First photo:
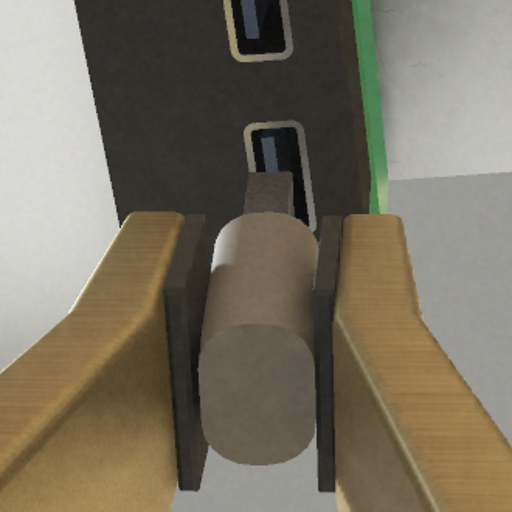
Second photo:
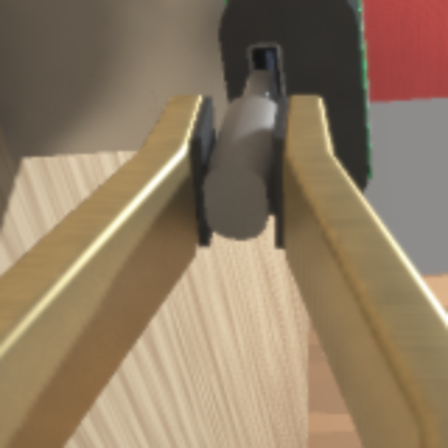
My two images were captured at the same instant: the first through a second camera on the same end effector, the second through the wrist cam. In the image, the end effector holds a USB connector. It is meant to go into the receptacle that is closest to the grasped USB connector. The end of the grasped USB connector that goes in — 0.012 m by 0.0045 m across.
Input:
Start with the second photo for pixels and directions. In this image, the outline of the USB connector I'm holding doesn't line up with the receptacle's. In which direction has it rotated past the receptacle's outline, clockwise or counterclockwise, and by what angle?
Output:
Clockwise, 5°.

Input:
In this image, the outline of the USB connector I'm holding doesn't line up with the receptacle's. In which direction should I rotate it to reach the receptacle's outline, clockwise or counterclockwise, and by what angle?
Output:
Counterclockwise, 5°.

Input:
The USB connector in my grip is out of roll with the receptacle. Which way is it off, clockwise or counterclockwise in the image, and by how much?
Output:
Clockwise, by 5°.

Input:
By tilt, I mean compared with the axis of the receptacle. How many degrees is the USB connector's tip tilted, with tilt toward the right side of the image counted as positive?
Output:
2°

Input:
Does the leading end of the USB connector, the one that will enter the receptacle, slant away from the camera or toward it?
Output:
toward
